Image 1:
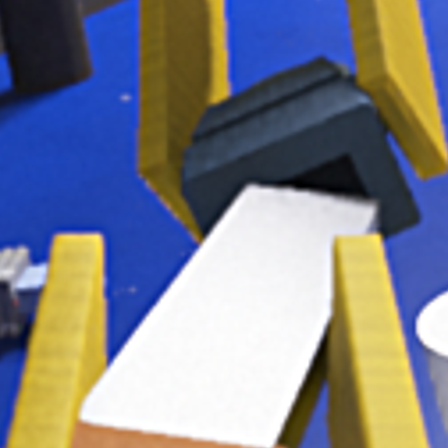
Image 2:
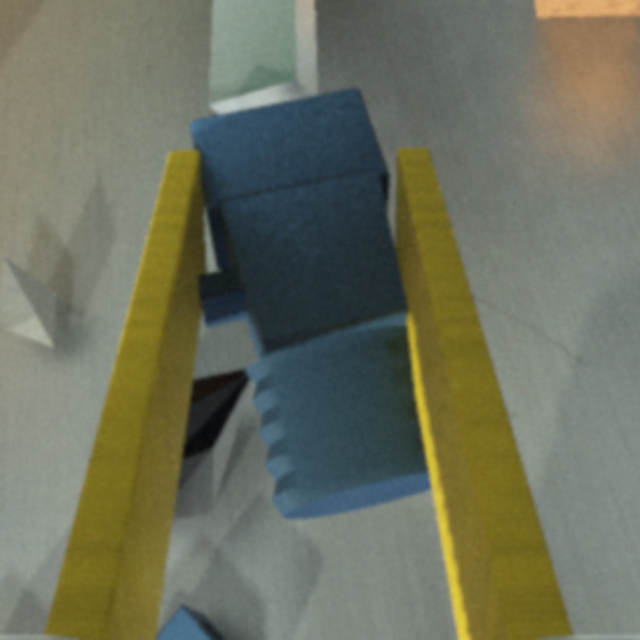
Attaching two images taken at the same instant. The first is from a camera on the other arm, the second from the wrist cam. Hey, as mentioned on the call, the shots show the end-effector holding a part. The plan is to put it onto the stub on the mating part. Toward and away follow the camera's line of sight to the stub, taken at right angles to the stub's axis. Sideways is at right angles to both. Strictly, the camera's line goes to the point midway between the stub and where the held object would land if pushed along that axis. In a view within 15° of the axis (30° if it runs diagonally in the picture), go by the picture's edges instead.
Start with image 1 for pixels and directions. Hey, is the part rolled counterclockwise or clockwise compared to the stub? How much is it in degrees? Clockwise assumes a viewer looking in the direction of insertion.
clockwise, 27°
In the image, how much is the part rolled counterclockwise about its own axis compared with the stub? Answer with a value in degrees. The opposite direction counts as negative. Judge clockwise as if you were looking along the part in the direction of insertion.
-27
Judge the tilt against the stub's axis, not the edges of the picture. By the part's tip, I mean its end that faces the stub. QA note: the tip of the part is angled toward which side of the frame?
Right
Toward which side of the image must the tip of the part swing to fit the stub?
Left
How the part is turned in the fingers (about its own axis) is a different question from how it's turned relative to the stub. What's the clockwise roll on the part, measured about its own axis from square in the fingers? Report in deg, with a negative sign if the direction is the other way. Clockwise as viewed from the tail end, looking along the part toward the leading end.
-1
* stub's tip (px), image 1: (311, 222)
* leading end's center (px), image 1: (301, 204)
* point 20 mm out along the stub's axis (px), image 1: (341, 169)
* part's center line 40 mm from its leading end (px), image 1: (284, 110)
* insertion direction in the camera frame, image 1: [-0.24, 0.23, -0.94]
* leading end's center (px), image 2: (277, 136)
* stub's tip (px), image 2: (263, 103)
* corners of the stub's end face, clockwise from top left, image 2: (208, 105), (297, 79), (318, 101), (232, 125)
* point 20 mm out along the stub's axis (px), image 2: (263, 239)
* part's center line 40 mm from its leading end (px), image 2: (358, 434)
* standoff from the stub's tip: 5.8 mm
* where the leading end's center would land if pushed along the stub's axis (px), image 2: (277, 99)
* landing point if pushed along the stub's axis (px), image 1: (291, 221)
